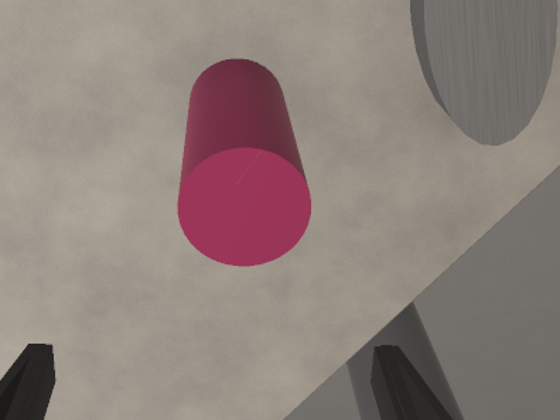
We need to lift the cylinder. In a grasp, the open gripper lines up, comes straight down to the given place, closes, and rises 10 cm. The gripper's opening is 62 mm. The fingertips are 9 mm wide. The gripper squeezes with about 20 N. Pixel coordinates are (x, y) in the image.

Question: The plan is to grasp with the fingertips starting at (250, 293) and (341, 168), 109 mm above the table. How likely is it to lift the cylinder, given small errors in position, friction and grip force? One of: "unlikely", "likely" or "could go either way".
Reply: unlikely
